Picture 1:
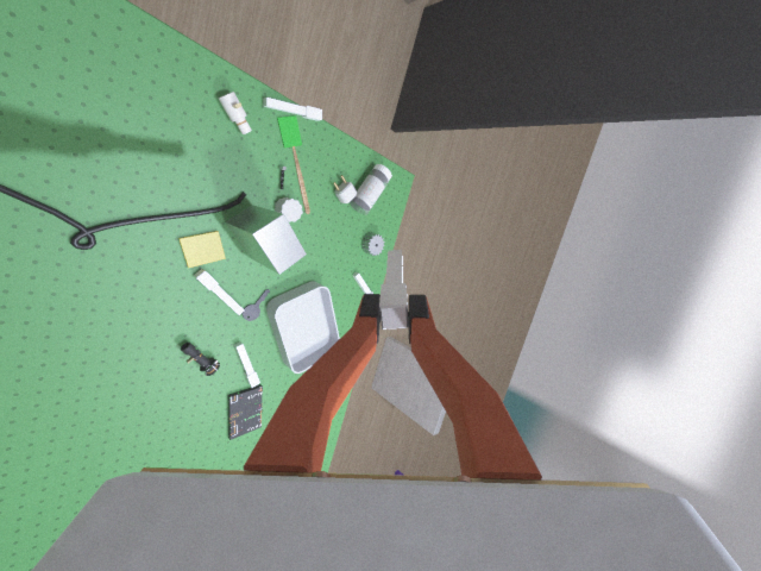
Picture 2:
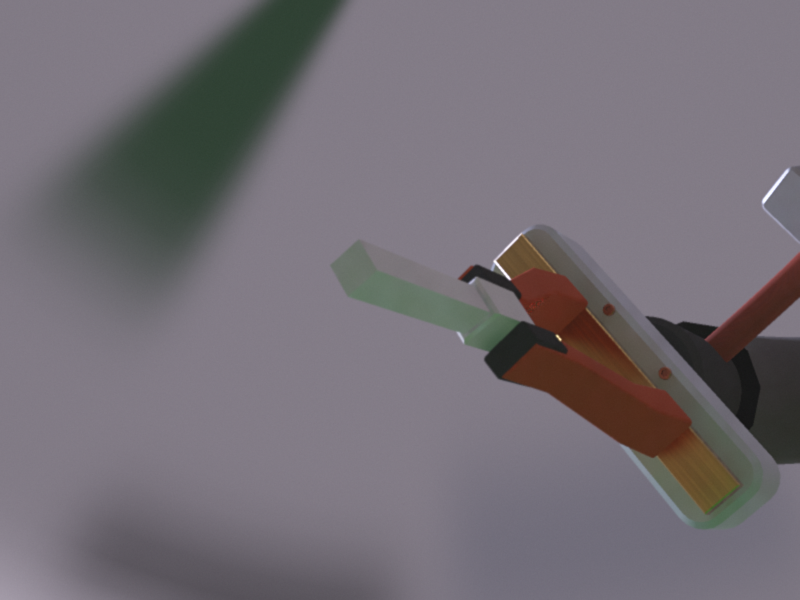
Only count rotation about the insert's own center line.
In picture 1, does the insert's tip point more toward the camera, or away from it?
away

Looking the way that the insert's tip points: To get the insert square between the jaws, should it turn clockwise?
yes
